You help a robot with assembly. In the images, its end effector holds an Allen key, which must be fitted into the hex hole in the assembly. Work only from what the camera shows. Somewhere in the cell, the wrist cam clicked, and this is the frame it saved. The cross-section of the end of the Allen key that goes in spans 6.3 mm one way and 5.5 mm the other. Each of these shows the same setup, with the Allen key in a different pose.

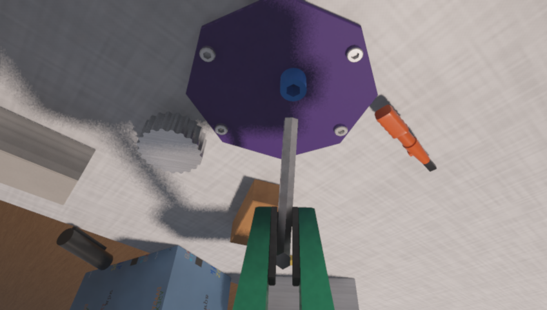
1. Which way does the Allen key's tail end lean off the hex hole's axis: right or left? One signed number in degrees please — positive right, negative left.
-4
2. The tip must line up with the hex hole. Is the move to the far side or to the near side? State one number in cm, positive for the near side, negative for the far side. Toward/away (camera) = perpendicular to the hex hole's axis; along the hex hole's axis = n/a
+0.76
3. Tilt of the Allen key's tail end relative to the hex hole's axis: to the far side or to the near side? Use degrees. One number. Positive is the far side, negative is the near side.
+32
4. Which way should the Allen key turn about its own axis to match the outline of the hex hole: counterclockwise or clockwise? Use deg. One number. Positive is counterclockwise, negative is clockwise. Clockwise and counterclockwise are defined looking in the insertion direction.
+9

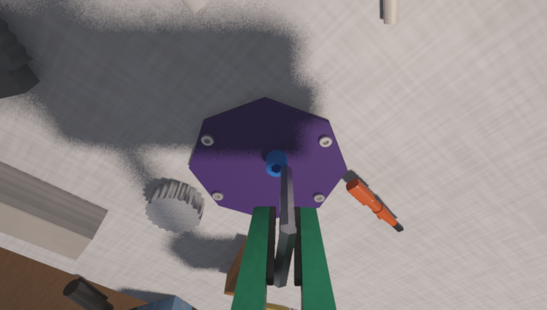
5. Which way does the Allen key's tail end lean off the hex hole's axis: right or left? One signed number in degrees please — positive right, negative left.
0
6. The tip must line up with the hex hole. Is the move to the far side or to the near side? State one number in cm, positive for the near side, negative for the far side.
-0.16
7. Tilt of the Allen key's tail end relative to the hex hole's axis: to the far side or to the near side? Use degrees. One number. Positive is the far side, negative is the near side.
-19
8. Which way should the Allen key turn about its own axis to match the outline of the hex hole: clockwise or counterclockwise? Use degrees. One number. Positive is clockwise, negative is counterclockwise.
-8

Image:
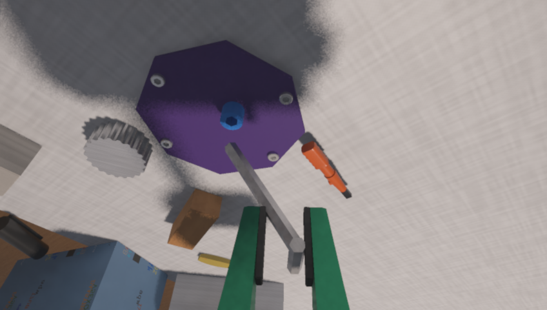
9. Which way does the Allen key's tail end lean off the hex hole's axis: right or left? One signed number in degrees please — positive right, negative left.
+33
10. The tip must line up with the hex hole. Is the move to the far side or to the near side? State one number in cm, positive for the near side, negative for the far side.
+0.22
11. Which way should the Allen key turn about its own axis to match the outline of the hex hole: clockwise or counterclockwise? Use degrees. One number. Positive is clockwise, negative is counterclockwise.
+9

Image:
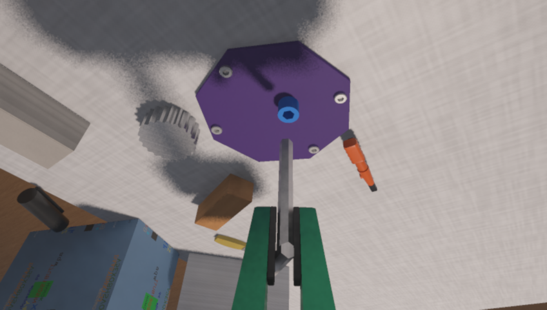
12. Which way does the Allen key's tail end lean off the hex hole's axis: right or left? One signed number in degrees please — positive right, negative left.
0
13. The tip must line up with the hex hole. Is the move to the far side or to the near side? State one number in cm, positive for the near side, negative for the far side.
-0.18
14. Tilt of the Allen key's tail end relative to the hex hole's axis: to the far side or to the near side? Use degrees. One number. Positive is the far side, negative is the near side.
-2
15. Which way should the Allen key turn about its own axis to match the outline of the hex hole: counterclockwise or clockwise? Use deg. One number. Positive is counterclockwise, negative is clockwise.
+7

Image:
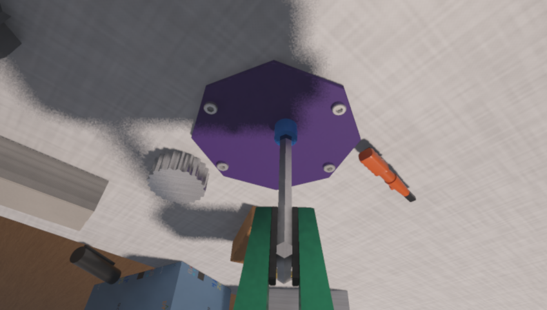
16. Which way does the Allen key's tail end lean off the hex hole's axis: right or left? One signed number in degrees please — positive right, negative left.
0
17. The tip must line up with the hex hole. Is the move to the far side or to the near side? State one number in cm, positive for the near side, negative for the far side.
0.00
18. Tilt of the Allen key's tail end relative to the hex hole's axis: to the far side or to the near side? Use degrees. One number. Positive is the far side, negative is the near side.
0
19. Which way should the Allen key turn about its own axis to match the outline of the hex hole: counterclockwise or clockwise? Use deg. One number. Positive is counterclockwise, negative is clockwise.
0

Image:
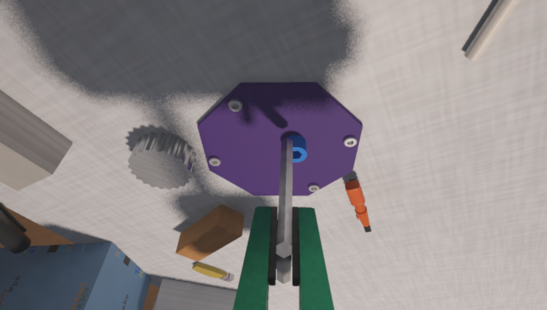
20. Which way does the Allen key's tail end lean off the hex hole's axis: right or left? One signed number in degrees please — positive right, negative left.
-1
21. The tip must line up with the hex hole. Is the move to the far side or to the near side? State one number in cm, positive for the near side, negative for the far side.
-0.96
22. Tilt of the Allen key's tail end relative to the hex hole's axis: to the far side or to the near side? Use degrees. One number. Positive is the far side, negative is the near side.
0

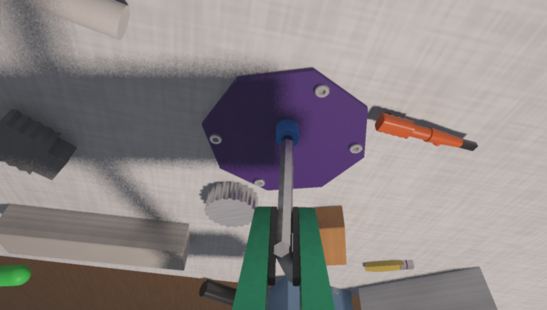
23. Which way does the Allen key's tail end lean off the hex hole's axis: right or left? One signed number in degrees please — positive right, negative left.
-1
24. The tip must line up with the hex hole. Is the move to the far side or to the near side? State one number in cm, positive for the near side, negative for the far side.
-0.01
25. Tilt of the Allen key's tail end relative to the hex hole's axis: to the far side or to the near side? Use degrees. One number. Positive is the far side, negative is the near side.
-1
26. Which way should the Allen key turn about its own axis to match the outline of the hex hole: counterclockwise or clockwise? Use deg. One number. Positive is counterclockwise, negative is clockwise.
+16

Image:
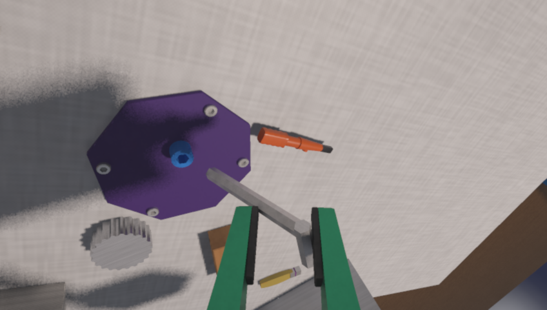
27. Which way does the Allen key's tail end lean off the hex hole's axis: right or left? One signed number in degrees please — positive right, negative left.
+25
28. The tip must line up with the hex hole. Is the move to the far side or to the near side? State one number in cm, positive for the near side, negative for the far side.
-0.30
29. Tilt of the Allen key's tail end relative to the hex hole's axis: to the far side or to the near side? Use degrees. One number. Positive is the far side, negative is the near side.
-7
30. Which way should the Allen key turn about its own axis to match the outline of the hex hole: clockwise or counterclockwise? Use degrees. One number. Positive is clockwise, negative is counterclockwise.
-12
